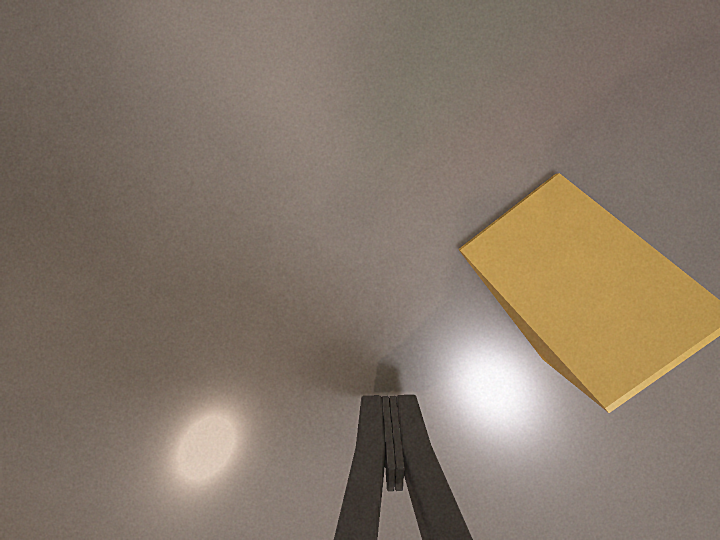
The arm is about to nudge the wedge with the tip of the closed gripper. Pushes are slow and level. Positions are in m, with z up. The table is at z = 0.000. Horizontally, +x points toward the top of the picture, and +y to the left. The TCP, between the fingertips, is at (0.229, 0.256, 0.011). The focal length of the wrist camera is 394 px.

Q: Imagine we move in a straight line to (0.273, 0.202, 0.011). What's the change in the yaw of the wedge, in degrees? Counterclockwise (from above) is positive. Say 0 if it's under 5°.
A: -18

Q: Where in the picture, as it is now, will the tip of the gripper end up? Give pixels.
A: (544, 288)

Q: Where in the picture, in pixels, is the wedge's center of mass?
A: (581, 294)

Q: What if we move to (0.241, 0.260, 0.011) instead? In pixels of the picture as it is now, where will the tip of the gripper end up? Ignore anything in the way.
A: (377, 373)
